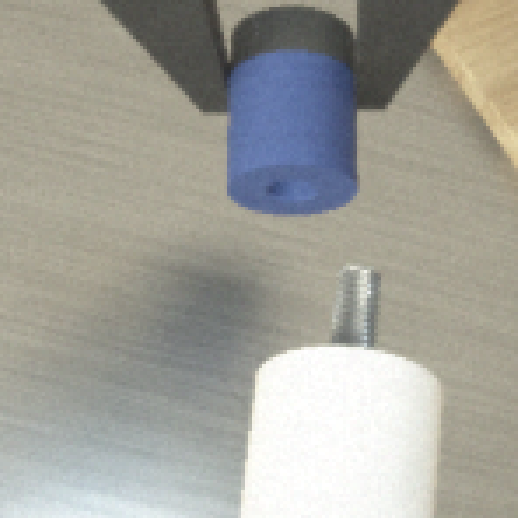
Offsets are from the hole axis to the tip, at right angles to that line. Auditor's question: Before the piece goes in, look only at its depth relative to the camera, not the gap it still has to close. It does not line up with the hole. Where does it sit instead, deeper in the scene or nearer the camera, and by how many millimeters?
Nearer the camera, 4 mm

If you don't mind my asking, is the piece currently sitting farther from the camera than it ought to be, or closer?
closer

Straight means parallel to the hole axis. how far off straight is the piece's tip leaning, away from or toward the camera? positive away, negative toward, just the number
+11°

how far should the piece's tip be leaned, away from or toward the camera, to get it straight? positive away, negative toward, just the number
-11°

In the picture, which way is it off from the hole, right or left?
right

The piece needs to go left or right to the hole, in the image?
Left

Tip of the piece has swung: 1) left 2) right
2

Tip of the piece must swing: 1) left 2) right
1

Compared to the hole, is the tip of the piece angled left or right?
Right.
